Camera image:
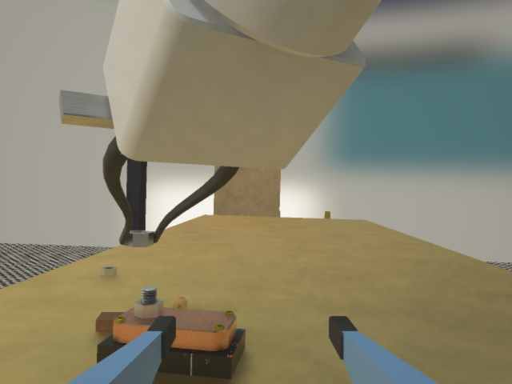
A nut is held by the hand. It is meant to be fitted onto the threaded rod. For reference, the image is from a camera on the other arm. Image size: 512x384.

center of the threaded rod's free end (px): [149, 287]
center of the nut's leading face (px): [138, 245]
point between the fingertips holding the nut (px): [137, 241]
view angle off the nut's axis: 82 degrees
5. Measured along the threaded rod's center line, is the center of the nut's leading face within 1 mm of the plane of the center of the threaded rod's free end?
no
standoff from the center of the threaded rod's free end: 27.9 mm
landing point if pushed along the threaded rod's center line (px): [137, 289]
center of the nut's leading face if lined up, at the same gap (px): [150, 244]
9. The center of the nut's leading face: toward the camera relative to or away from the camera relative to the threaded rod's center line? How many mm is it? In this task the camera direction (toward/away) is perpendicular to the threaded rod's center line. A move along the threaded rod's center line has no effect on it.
Unclear from this view: somewhere between 7.0 mm toward and 4.0 mm away. I'd look again from closer, or from another side.
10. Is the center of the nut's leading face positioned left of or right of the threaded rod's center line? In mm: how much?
7.2 mm left
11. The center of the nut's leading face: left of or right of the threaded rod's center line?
left
